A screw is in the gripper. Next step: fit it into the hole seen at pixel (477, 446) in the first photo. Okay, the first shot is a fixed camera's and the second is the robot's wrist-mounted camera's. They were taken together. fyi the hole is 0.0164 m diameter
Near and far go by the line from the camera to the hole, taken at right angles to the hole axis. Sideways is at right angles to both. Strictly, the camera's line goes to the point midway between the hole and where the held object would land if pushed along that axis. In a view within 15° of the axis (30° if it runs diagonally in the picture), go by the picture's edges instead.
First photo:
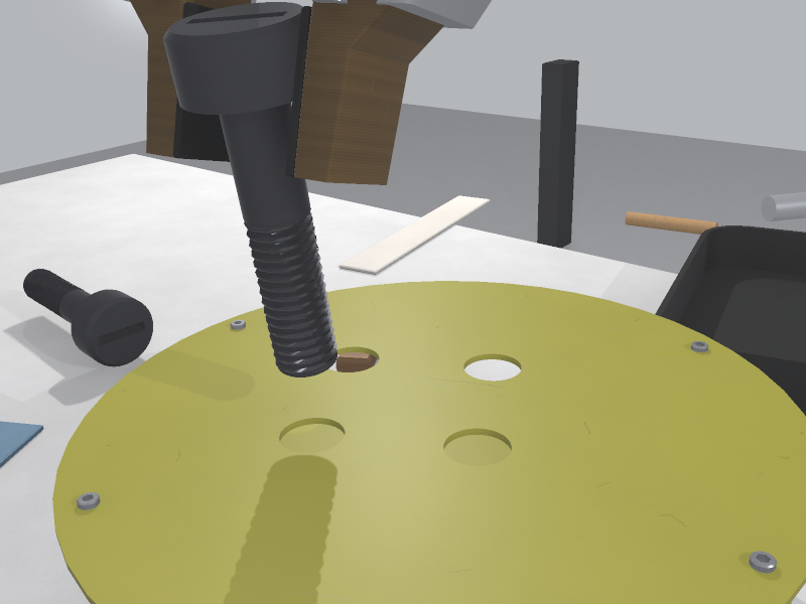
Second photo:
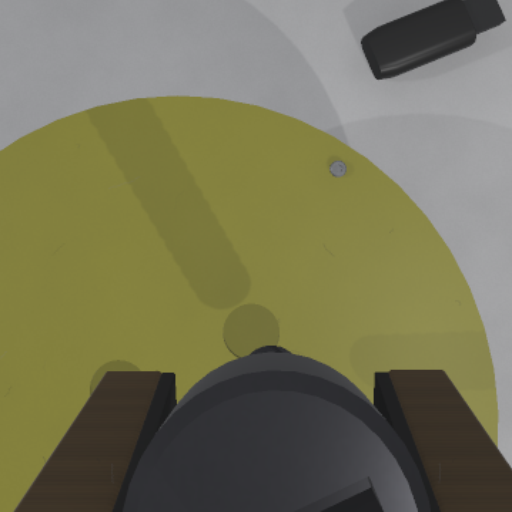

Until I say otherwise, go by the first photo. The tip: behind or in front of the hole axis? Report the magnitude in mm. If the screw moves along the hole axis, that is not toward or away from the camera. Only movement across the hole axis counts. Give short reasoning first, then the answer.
The first photo: tip at (307, 360), hole at (477, 446)
The second photo: tip at (270, 376), hole at (118, 389)
Let g be the gap along the axis, d the offset away from the first photo's camera, and s the offset to the right in the first photo
s ≈ -40.7 mm
In the first photo it looks 20.8 mm out along the axis: 0.84 g + 0.54 d + 0.06 s = 20.8
In the second photo it looks 28.5 mm across the axis (right is positive): 0.96 d - 0.27 s = 28.5
Solving: g = 15.9 mm, d = 18.2 mm
Answer: behind, 18.2 mm
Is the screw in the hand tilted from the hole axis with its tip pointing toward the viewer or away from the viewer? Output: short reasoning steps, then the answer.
If it were straight, the screw would be seen about 63° from end-on
It's seen about 57° from end-on
Its back end leans 63 - 57 = 6° toward the viewer, so its tip points away from the viewer
Answer: away
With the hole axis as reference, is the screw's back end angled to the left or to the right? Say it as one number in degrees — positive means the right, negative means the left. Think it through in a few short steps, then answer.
Tip at (307, 360)
50 mm back along its center line: (269, 176)
If it were straight, that would be at (290, 166)
The difference has a component of 18.5 px to the left
At about 4.45 px/mm, that's 18.5 / 4.45 = 4.2 mm
Its back end leans asin(4.2 / 50) = 5° that way, so its tip points to the right
Answer: -5
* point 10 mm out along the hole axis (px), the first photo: (477, 410)
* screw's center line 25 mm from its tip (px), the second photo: (271, 399)
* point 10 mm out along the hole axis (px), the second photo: (107, 402)
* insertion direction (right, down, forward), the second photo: [0.00, 0.07, 1.00]
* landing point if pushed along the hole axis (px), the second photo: (270, 357)
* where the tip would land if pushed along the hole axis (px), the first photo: (312, 416)
